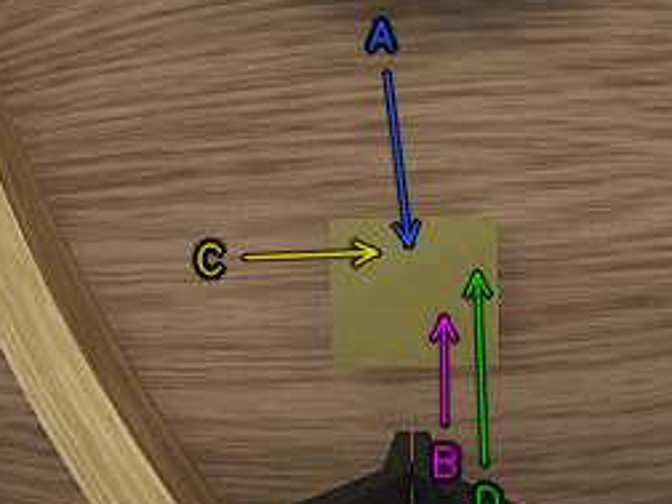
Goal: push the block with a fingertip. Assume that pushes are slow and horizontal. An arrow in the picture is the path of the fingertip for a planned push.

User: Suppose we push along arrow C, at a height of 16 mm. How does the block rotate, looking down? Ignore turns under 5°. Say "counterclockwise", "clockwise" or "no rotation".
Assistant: clockwise
